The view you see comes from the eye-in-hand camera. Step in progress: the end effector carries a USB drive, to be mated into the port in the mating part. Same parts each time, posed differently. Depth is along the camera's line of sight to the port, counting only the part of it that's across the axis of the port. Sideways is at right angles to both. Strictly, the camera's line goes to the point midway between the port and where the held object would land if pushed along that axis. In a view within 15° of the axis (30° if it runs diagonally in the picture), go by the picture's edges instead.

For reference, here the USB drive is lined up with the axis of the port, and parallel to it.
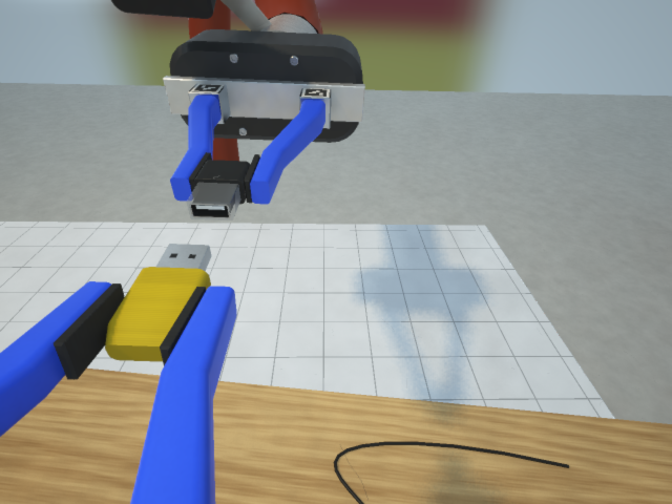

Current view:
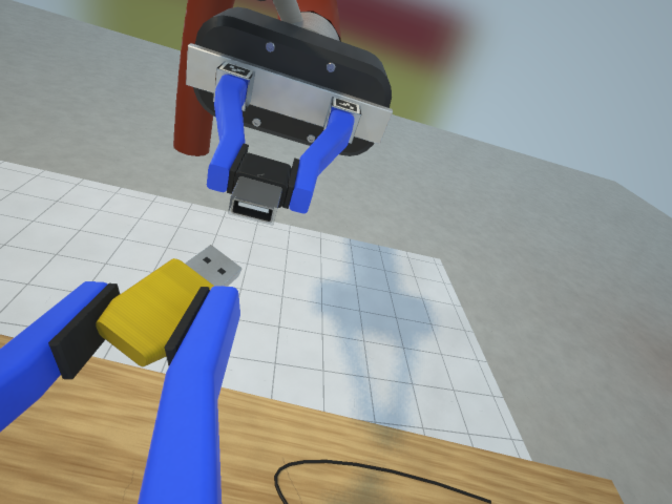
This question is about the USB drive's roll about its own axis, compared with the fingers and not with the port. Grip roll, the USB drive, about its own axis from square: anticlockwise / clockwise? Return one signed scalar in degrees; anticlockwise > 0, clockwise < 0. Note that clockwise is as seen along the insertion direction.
-26
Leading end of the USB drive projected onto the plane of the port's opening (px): x=236, y=230
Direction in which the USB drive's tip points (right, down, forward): [0.40, -0.49, 0.77]

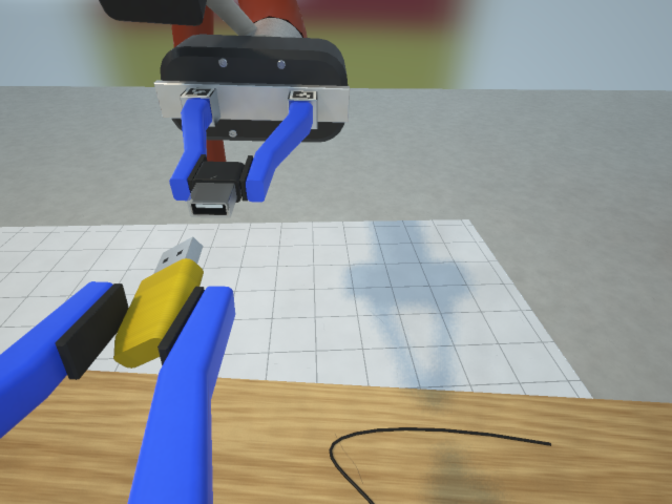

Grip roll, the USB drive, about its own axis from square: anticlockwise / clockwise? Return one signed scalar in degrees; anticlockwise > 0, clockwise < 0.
31
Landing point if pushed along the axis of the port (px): x=206, y=198
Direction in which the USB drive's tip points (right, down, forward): [-0.07, -0.64, 0.77]

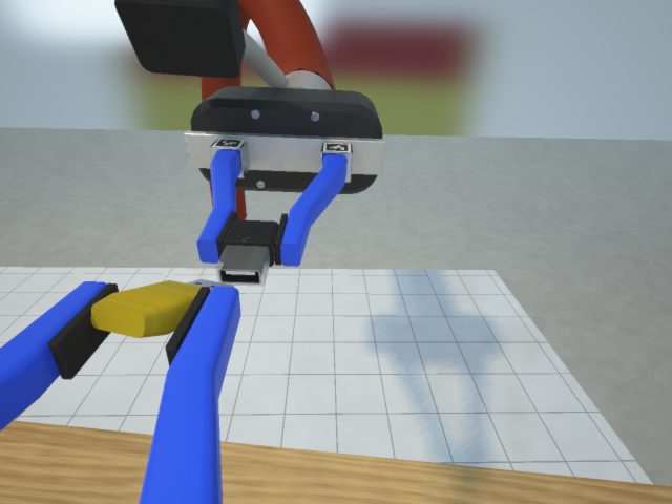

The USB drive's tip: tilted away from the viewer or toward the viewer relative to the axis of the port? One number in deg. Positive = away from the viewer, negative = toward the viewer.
19

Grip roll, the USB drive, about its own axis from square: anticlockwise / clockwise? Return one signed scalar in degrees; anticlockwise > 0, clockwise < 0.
-4
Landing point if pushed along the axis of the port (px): x=222, y=276
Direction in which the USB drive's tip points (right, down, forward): [0.28, -0.09, 0.96]

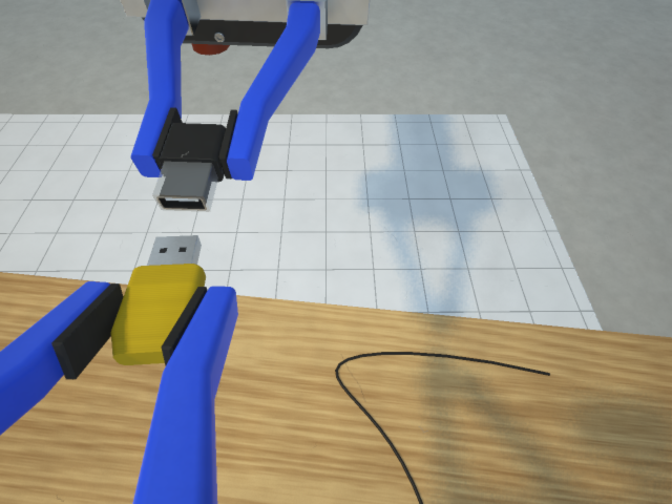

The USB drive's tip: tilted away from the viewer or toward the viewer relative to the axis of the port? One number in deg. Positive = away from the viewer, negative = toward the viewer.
12

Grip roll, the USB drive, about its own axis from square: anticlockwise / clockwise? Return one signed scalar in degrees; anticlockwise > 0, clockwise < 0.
1
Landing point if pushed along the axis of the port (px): x=186, y=215
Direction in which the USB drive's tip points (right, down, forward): [-0.08, -0.75, 0.66]

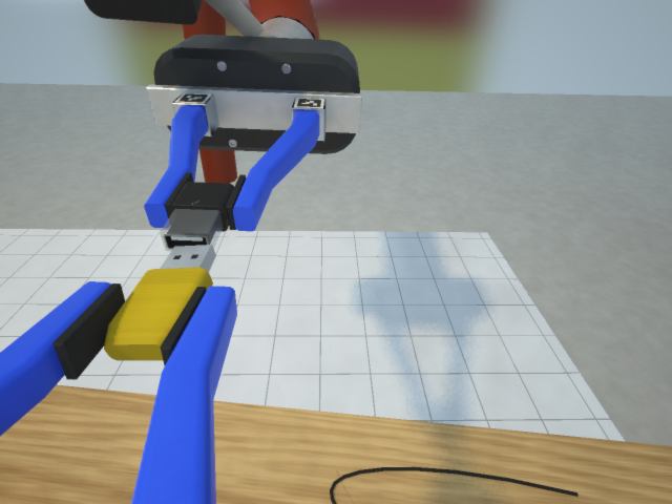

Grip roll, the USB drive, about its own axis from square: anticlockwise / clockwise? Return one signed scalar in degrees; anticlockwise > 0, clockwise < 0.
8
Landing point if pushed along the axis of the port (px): x=199, y=243
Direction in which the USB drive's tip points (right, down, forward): [0.07, -0.62, 0.79]

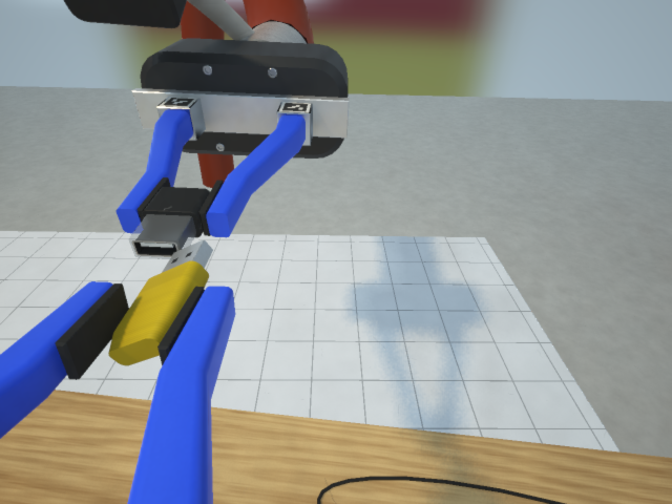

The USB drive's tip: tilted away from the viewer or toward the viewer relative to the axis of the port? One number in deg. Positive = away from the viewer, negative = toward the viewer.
0

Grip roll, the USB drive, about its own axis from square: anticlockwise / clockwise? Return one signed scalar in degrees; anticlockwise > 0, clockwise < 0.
29
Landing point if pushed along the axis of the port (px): x=193, y=250
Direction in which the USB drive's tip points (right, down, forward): [0.04, -0.61, 0.79]
